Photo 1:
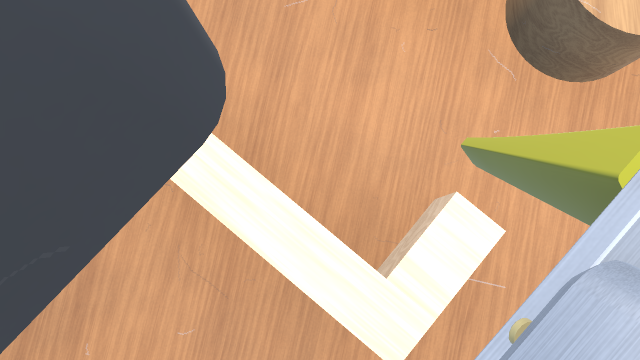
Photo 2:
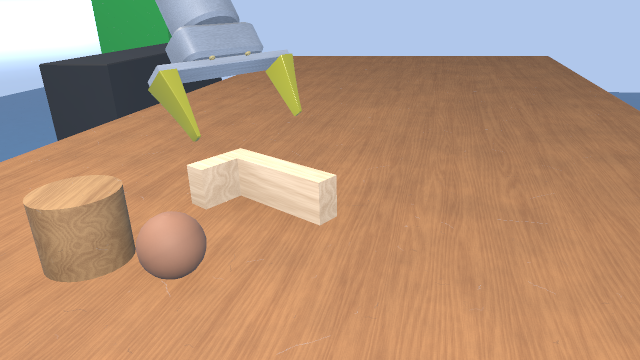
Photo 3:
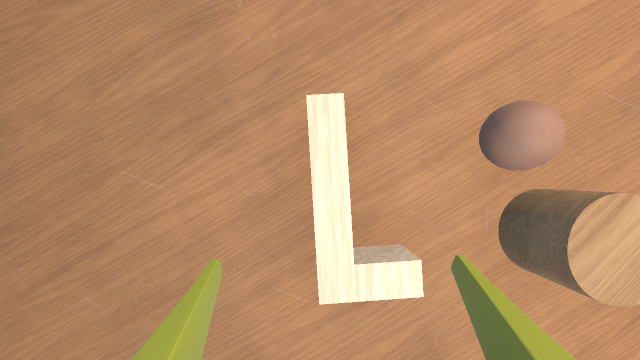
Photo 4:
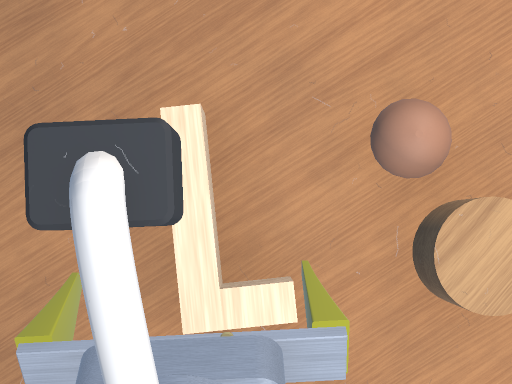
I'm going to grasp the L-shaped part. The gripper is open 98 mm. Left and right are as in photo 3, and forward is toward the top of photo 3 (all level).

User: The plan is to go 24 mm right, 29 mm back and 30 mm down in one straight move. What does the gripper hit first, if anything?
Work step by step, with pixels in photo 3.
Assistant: Path of the gripper's tip: (338, 262) to (378, 298)
Height above the table: 60 mm to 31 mm
Nothing is in the way.
Answer: Nothing
